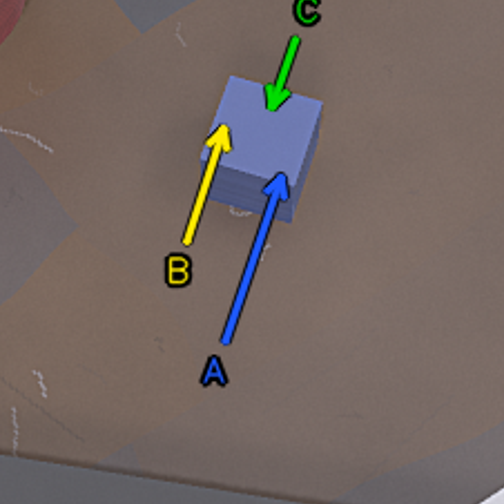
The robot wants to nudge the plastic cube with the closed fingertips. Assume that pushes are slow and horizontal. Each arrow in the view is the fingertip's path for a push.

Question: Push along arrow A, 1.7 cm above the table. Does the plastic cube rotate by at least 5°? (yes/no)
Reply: yes
